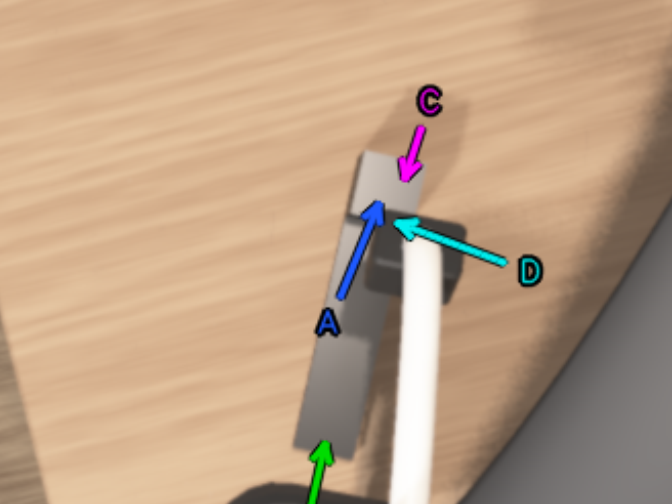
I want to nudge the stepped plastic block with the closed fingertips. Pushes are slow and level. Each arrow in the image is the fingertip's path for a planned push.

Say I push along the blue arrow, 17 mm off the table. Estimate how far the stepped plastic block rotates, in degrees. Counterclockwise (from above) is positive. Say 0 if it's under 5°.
0
